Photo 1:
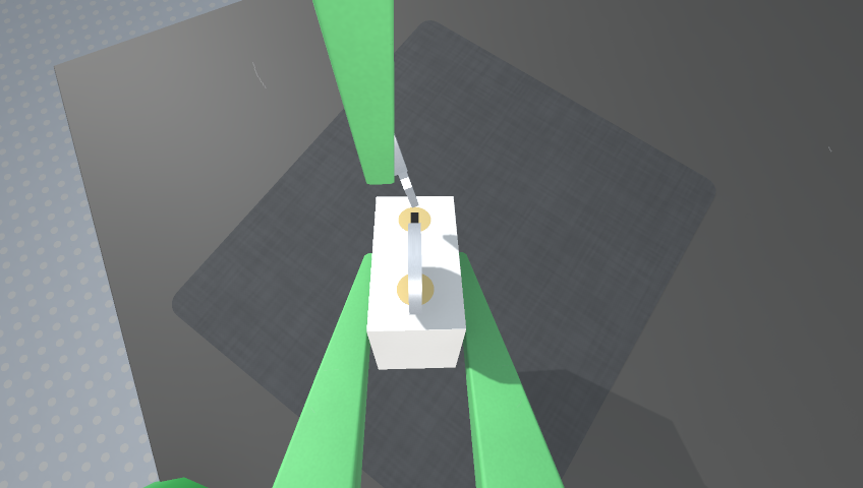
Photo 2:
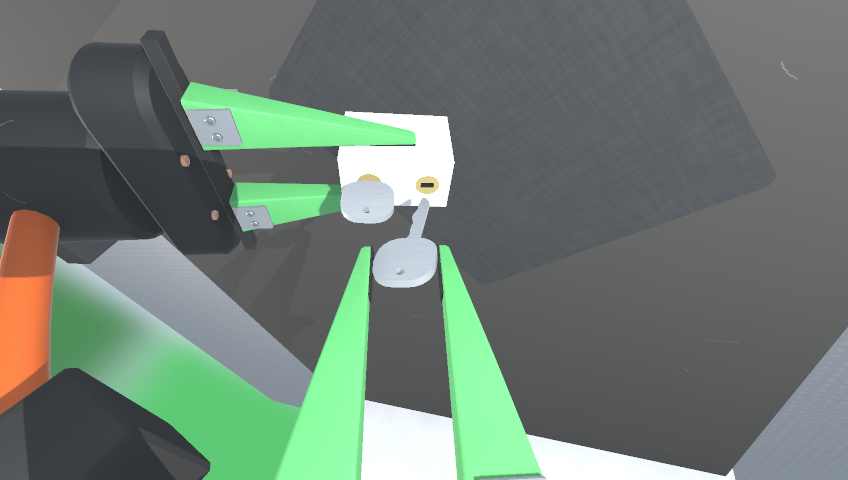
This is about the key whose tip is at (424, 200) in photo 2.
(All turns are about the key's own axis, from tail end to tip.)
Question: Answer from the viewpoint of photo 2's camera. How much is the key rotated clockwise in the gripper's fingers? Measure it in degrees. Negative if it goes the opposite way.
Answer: -11
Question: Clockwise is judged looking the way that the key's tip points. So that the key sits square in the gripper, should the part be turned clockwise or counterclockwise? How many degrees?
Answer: Clockwise, 11°
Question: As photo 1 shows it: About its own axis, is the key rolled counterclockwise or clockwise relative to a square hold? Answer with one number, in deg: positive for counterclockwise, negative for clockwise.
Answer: 11
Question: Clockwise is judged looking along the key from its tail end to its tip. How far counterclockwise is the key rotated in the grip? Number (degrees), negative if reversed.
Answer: 11
